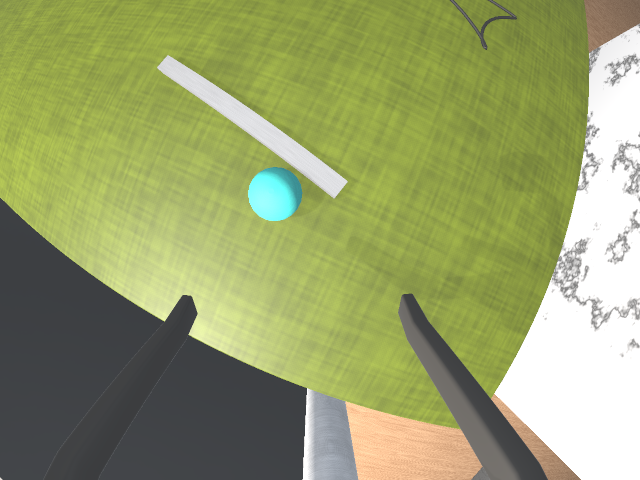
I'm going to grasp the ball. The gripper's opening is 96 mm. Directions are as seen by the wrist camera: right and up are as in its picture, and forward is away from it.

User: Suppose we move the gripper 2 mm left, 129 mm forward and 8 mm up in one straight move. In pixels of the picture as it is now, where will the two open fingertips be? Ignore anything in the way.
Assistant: (252, 266) and (359, 264)

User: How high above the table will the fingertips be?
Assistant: -3 mm

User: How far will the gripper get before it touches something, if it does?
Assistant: About 124 mm

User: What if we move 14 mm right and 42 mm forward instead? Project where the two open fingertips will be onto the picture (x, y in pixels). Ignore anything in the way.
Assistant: (243, 291) and (402, 288)

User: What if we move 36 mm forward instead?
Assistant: (219, 292) and (383, 291)
